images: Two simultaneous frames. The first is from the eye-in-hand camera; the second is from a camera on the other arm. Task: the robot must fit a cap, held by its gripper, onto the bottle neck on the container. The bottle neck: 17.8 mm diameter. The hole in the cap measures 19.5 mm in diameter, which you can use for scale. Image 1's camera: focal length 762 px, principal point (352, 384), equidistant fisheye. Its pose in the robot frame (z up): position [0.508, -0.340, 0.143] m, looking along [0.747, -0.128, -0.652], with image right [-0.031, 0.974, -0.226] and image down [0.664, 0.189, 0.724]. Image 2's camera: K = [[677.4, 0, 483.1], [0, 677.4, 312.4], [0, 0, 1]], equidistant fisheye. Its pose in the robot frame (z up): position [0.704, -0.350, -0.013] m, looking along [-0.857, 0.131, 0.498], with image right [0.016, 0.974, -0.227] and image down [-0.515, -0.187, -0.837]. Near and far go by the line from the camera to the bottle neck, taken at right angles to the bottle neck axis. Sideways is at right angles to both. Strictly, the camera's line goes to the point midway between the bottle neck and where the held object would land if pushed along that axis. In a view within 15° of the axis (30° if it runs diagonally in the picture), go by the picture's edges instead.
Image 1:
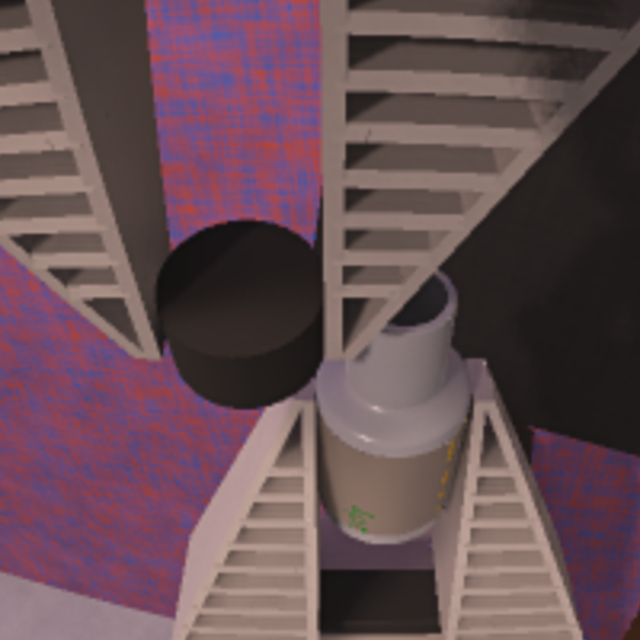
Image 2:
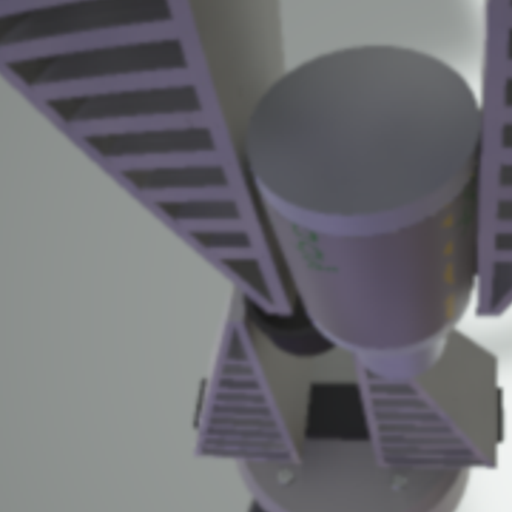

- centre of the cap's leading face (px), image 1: (249, 341)
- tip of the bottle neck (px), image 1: (402, 293)
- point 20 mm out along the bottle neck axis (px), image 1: (412, 193)
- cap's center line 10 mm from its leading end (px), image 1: (242, 302)
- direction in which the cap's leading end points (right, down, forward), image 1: [-0.02, 0.49, 0.87]
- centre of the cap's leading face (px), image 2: (293, 286)
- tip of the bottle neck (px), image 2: (399, 338)
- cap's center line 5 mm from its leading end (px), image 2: (298, 294)
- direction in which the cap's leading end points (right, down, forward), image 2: [0.02, -0.32, -0.95]
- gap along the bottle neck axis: 1.9 mm
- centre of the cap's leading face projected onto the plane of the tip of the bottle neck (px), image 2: (291, 281)
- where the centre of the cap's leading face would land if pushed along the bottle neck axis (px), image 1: (250, 350)

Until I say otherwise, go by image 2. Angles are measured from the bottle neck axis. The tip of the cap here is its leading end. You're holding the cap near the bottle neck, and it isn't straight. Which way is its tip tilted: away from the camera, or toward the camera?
toward

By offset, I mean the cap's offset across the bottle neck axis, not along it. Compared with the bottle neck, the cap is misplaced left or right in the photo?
Left

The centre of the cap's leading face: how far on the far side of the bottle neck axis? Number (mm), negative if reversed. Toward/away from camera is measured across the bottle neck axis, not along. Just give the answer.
20.1

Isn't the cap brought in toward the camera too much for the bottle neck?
No

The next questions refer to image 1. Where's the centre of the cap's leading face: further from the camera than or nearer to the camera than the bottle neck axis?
nearer

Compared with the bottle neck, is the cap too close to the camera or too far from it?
Too close

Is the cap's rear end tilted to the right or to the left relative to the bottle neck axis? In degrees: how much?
0°
